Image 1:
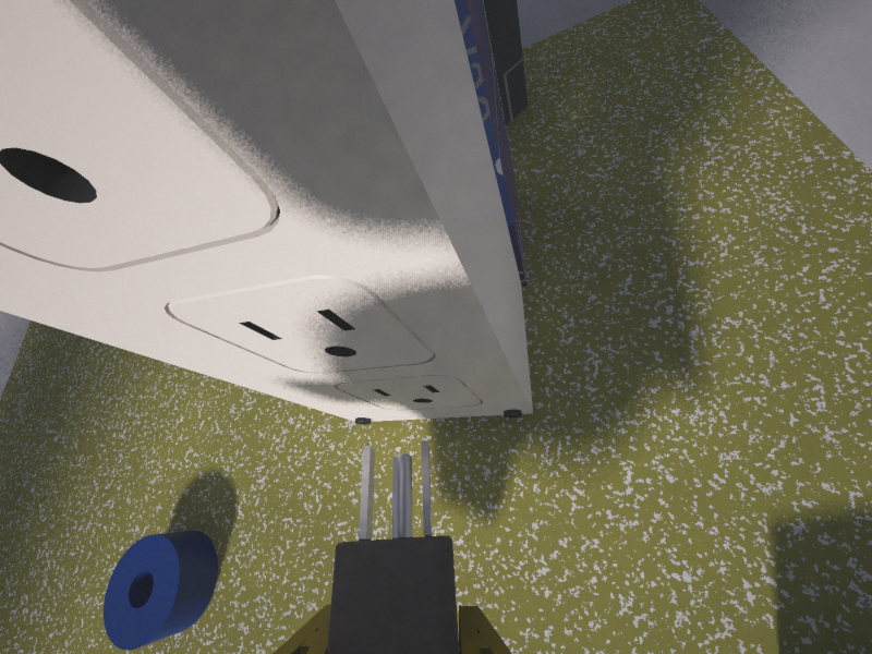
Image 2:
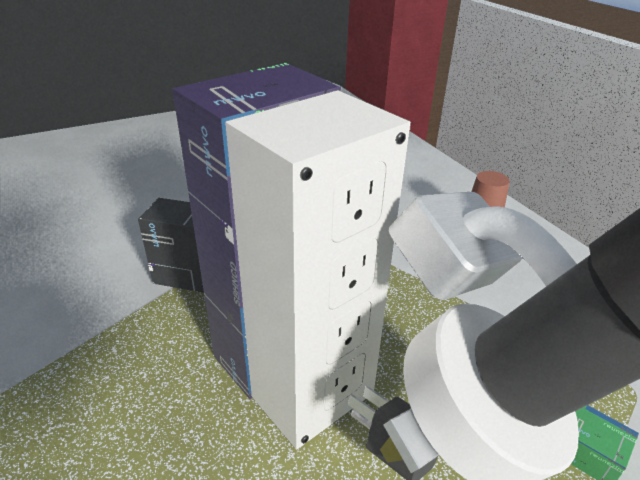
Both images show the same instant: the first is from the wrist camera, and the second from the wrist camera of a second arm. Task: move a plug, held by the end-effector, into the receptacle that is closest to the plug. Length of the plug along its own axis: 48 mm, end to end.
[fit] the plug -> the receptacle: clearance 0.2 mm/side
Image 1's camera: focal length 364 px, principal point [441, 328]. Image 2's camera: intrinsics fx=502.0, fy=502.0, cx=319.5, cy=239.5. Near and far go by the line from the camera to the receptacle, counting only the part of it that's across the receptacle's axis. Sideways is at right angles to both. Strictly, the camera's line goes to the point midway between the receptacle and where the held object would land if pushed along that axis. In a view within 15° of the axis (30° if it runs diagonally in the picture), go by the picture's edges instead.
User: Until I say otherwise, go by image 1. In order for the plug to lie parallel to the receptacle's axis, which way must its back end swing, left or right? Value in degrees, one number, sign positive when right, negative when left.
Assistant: -2.8

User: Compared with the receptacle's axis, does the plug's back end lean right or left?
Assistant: right

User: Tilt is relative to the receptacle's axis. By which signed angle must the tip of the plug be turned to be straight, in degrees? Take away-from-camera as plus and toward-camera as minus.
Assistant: -7.6°

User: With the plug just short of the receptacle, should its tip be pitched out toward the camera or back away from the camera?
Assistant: Out toward the camera

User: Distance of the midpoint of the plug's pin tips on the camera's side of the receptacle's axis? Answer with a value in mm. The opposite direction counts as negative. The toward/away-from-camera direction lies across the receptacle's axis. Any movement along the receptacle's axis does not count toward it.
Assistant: -2.8

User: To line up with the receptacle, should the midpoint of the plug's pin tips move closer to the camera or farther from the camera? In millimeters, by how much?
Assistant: 2.8 mm closer

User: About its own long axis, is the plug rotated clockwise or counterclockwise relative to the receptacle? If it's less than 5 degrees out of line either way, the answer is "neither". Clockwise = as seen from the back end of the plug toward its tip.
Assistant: clockwise
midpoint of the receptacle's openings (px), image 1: [414, 395]
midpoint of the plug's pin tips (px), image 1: [399, 450]
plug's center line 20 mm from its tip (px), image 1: [399, 547]
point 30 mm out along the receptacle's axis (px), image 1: [409, 534]
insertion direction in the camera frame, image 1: [0.01, -0.92, 0.40]
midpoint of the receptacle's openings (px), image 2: [344, 382]
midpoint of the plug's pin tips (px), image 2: [355, 402]
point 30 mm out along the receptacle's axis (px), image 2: [383, 419]
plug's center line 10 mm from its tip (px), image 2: [369, 412]
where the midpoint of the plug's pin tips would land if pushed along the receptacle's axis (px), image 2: [339, 387]
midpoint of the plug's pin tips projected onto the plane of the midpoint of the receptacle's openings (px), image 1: [402, 398]

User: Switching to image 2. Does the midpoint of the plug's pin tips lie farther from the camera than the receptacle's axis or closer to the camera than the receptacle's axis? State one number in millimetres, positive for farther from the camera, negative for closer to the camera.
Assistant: -0.5

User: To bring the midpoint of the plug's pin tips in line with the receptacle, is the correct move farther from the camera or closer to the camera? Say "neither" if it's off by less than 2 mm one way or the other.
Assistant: neither
